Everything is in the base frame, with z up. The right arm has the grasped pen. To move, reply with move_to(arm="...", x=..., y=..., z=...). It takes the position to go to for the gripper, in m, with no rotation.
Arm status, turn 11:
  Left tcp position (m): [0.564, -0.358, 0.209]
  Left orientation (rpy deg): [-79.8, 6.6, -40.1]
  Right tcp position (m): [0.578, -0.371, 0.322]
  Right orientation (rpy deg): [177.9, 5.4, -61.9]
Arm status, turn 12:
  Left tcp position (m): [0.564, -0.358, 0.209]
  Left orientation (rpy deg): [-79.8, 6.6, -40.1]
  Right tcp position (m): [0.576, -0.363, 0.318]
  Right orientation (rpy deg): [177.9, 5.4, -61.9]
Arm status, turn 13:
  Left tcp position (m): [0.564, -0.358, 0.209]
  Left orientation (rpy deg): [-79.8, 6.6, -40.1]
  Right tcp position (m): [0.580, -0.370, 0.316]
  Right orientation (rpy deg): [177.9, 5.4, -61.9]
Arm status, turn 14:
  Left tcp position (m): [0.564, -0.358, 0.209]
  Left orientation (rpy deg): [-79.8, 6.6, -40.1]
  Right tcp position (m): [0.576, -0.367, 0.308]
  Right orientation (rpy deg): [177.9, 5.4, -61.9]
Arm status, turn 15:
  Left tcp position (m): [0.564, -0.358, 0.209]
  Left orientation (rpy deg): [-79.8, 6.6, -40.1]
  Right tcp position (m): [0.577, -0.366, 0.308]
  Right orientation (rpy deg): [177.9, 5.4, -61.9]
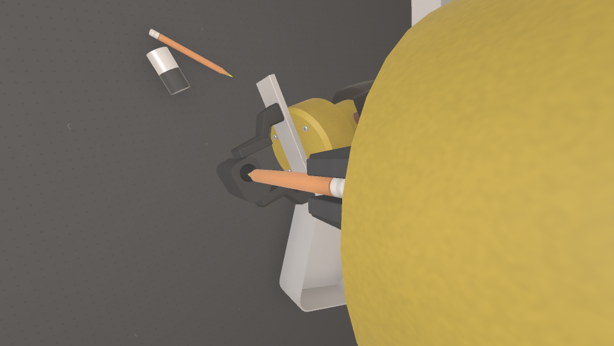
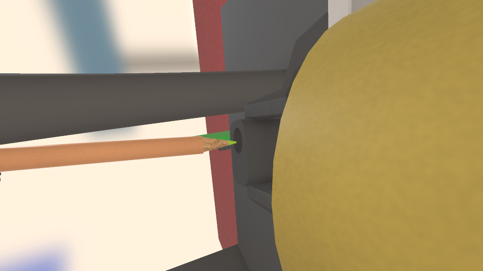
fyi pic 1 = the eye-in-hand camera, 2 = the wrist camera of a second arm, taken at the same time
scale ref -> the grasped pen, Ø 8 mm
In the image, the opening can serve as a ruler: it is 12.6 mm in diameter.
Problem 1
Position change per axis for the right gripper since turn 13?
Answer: [-0.003, 0.004, -0.008]
